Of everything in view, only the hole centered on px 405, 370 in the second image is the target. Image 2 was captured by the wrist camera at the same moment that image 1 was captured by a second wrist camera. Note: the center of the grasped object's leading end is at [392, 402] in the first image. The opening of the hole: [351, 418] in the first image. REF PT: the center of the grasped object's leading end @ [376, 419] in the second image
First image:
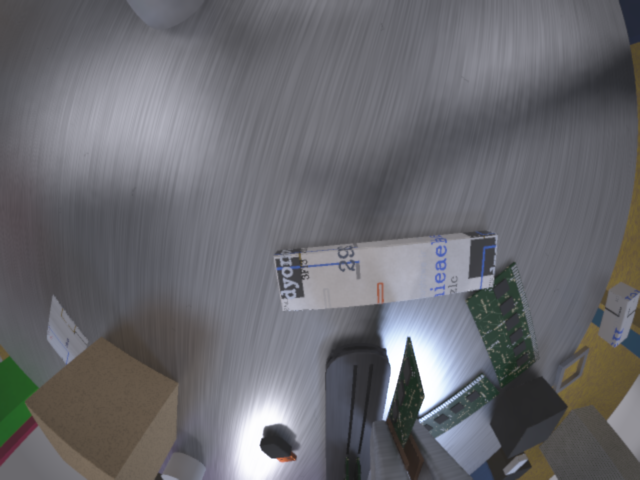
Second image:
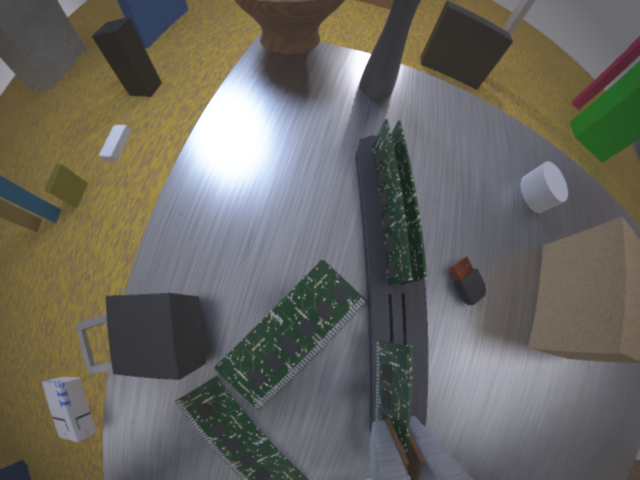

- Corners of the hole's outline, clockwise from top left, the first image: [353, 367], [357, 367], [349, 453], [346, 453]
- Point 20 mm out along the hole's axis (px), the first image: [352, 444]
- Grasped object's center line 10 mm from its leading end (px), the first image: [393, 416]
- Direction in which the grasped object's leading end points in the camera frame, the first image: [0.15, -0.27, 0.95]
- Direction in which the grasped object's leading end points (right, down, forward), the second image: [-0.15, 0.27, 0.95]
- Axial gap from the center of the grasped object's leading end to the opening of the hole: 9.3 mm
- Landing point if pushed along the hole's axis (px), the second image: [372, 413]
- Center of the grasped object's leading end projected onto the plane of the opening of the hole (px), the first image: [389, 390]
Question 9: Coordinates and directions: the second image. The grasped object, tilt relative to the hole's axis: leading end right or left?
Left
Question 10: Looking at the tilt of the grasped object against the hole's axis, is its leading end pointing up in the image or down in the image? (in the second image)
Down
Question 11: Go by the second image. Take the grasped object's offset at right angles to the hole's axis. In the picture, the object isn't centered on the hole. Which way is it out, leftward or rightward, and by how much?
Leftward, 20.1 mm
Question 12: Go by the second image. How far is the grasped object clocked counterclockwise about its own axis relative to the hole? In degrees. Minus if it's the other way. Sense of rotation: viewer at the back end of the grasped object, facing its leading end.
-2
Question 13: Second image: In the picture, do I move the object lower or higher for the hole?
Move it higher in the picture.
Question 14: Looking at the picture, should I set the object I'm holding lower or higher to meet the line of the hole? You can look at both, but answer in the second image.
higher
